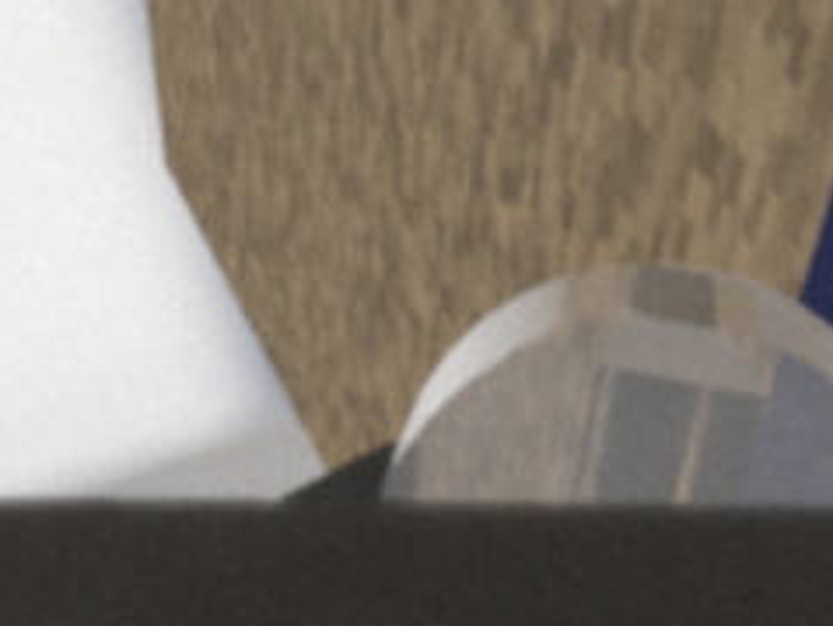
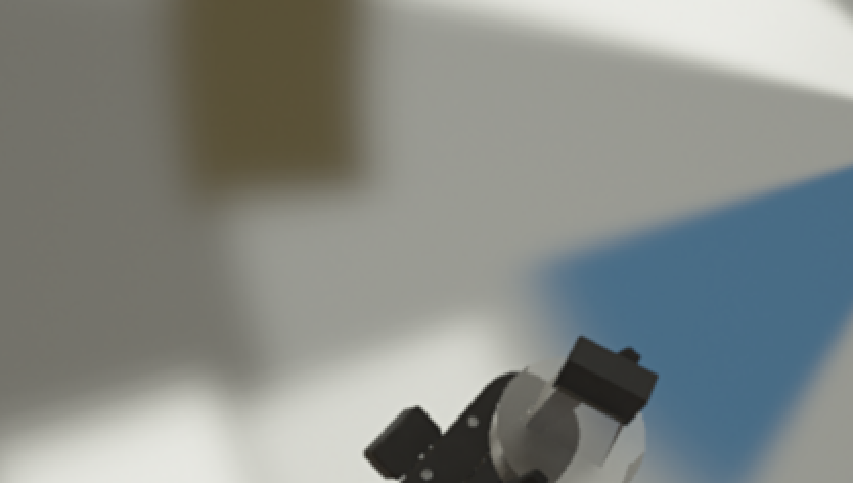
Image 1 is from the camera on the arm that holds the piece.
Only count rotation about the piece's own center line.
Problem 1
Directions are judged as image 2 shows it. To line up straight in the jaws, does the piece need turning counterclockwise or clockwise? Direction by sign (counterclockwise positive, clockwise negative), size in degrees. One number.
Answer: -11
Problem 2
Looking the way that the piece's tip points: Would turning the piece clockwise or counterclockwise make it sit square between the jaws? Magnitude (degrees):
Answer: 11° counterclockwise
